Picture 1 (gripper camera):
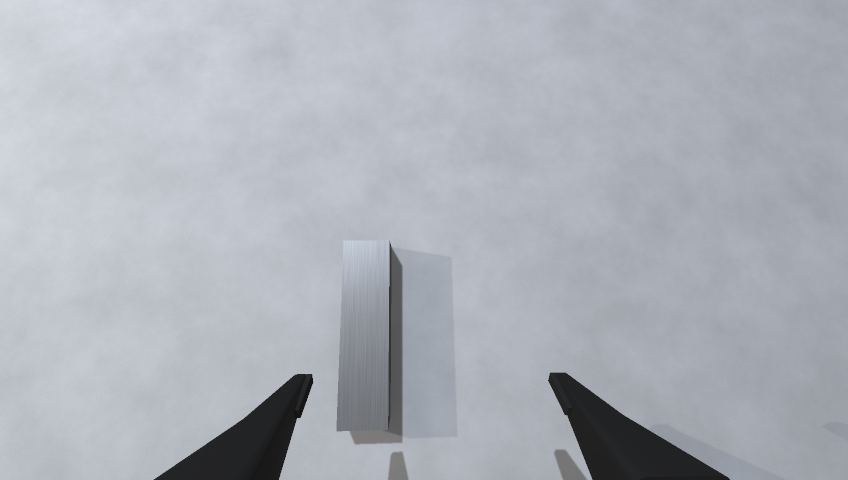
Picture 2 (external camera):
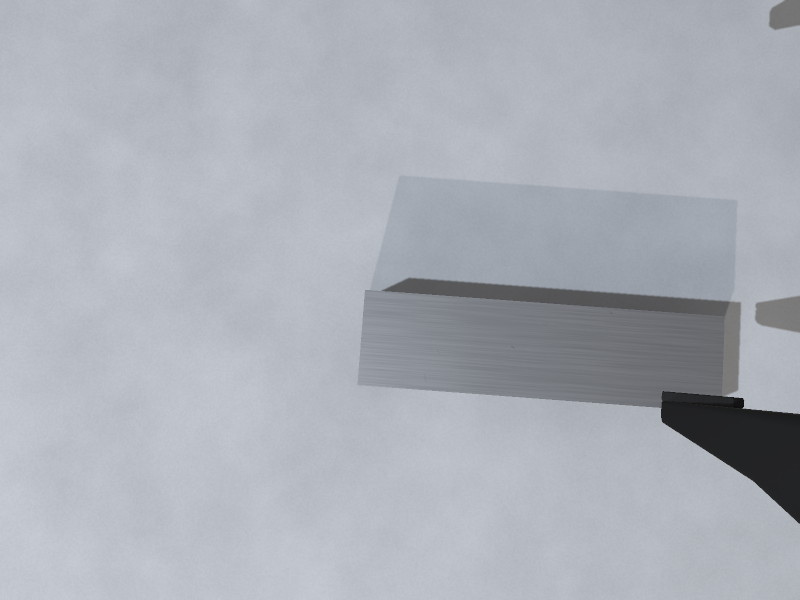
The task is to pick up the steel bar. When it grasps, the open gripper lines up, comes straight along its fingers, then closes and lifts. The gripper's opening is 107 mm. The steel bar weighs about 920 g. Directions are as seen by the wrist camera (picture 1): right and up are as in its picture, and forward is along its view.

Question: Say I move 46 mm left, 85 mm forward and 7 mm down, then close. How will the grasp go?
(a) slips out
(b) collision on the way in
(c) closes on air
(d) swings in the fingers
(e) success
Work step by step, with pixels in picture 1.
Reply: Open fingertips: [287, 336] and [439, 336]
Their height above the table: 24 mm
Way in: clear.
The fingers overlap it by 4 mm from their tips.
Width at the pads: 33 mm
Once gripped, the pads press on it head-on.
Weight: about 920 g
Center of mass: [367, 329]
The pads can hold that.
Answer: e

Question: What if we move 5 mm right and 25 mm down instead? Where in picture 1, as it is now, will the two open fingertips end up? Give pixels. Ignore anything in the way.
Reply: [323, 432] and [558, 429]
